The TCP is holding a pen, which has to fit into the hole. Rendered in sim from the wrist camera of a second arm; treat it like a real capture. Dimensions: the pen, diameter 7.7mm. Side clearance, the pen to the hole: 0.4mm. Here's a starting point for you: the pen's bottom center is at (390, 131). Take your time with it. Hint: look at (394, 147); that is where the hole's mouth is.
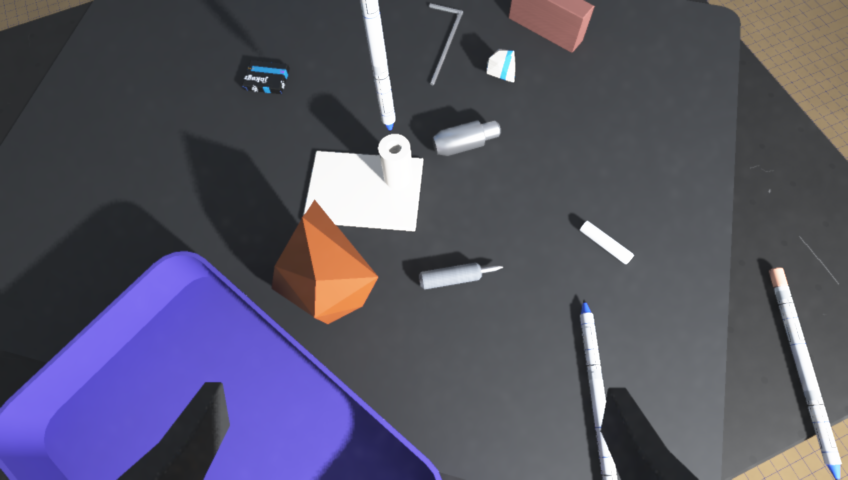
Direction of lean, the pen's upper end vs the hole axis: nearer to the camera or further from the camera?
Further
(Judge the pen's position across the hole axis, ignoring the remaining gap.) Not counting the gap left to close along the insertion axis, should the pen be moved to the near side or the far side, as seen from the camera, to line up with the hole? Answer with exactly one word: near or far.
far
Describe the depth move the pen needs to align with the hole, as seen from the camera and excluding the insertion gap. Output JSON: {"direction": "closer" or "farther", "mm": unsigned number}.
{"direction": "farther", "mm": 9}
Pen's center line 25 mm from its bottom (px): (385, 99)
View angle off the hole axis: 33 deg
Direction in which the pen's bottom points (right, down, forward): [0.07, 0.52, 0.85]
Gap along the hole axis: 31 mm
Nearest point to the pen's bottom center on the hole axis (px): (390, 118)
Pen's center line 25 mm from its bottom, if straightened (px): (386, 104)
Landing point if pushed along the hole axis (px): (394, 159)
